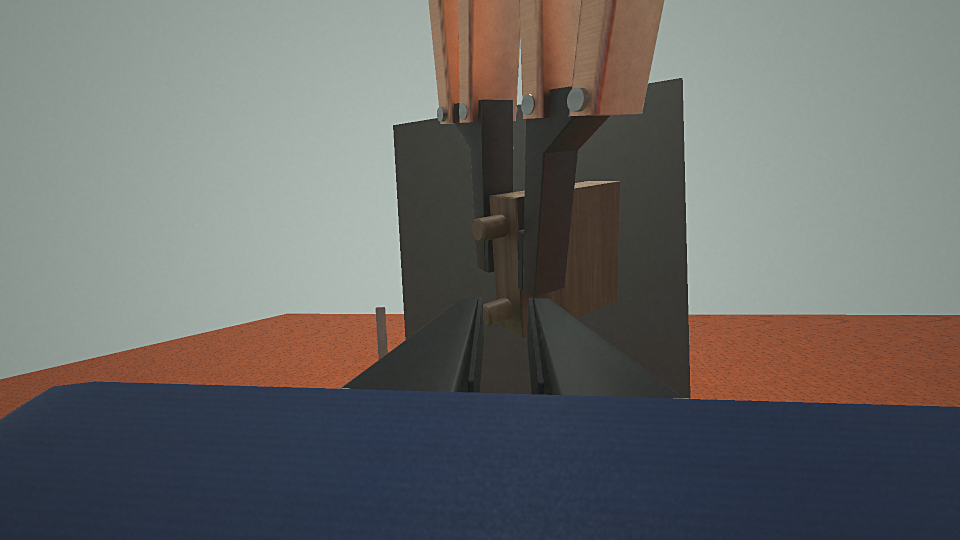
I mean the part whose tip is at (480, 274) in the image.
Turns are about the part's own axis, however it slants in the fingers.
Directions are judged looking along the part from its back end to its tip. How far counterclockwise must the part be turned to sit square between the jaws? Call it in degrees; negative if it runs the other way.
5.3
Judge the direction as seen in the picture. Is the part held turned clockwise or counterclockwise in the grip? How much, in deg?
Counterclockwise, 5.3°
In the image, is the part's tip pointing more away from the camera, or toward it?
Toward
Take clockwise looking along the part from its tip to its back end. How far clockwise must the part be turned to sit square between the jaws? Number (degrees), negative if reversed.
5.3
